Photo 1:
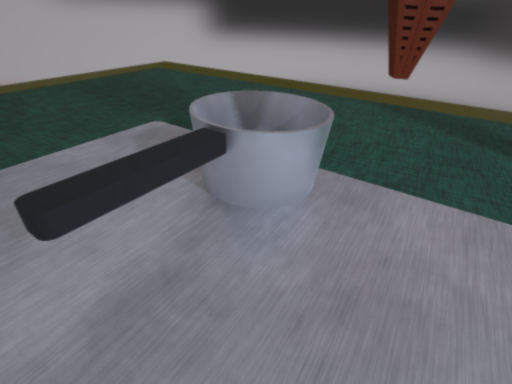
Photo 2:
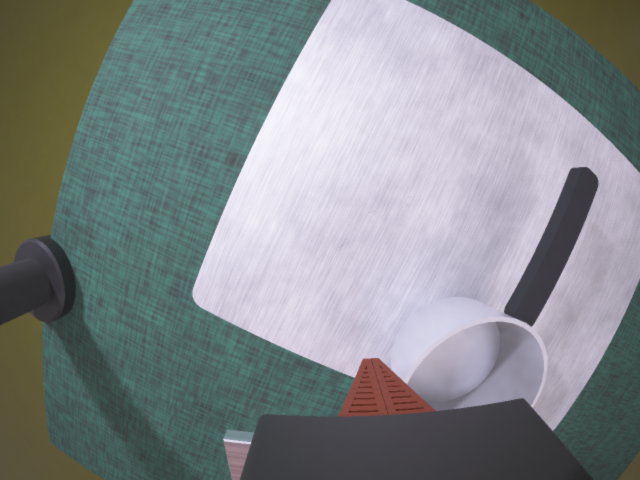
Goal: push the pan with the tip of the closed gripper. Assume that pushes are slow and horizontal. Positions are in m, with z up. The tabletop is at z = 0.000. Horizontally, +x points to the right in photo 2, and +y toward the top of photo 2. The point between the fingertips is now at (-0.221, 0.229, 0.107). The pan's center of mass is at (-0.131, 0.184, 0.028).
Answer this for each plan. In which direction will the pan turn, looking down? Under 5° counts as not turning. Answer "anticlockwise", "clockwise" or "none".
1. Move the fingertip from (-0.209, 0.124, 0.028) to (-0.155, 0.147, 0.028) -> anticlockwise
